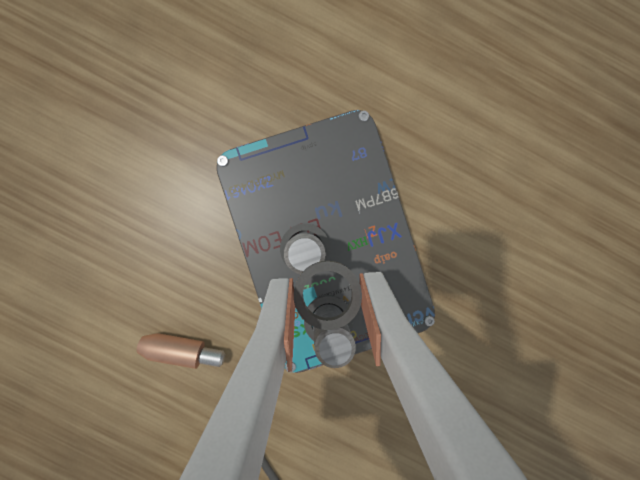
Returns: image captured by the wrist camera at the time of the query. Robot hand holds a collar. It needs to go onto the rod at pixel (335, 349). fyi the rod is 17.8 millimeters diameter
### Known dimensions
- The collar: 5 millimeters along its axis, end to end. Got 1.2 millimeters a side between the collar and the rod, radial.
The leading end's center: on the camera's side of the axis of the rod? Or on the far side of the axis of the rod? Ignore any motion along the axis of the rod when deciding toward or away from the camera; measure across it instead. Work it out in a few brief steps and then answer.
Leading end at [327, 293], rod at [335, 349]
Gap along the axis ≈ 2.1 mm
Pushed straight on, it lands at [327, 292]
Its miss has a component of 57.0 px towards the camera
Scale that way ≈ 2.34 px/mm
Offset = 57.0 / 2.34 = 24.4 mm
So: Camera's side
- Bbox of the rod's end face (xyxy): [319, 333, 351, 365]
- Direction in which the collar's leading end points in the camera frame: [0.01, -0.01, 1.00]
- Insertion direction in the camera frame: [-0.02, -0.01, 1.00]
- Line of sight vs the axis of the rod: 21°
